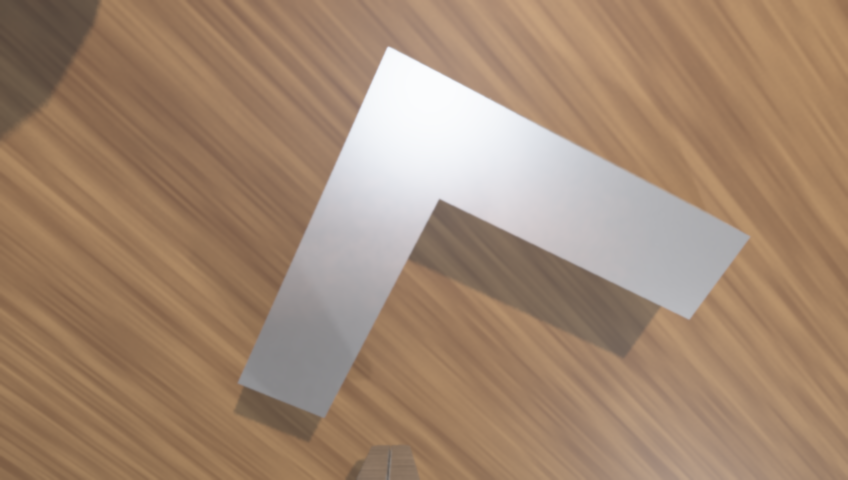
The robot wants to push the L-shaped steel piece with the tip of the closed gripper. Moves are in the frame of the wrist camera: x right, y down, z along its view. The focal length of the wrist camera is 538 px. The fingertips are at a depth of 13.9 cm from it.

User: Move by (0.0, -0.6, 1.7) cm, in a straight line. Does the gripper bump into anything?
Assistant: Yes.
